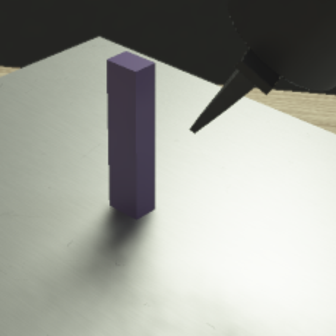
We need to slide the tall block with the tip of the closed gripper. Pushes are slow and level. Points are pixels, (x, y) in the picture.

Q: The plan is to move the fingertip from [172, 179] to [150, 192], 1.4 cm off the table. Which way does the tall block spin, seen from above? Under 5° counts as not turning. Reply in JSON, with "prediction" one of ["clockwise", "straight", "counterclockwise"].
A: {"prediction": "clockwise"}
